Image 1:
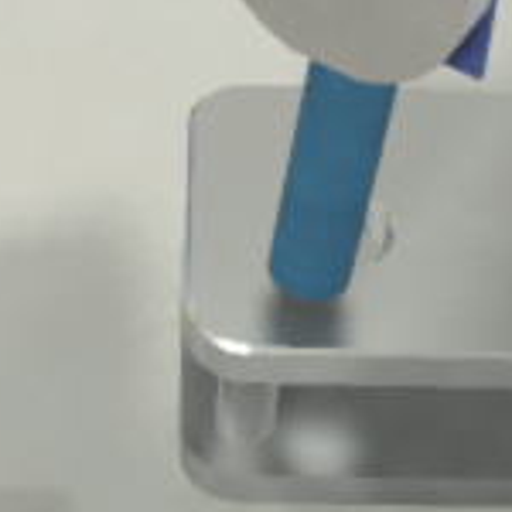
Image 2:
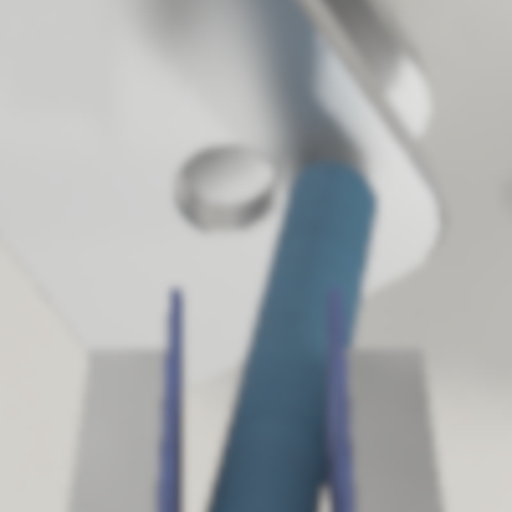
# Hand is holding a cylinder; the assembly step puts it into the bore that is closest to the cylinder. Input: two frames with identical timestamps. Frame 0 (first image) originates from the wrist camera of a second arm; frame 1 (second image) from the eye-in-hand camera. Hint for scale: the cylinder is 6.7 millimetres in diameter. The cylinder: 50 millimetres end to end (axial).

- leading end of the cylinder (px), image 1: (309,271)
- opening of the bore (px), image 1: (348,227)
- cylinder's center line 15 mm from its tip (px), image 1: (342,123)
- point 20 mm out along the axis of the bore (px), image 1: (372,49)
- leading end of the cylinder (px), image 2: (332,202)
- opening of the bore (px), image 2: (227,191)
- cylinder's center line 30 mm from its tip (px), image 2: (273,465)
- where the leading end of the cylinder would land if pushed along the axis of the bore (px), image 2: (331,184)
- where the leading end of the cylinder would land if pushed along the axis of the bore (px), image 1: (306,290)
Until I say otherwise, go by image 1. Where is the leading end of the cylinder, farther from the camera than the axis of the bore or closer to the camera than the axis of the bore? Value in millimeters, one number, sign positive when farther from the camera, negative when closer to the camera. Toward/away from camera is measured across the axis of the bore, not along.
-7.1
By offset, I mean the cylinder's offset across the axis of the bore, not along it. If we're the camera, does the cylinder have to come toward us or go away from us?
away from us
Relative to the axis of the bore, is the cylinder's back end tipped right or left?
right
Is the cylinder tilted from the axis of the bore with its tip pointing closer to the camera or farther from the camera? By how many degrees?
closer, 7°
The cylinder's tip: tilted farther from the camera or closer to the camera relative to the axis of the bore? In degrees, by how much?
closer, 7°
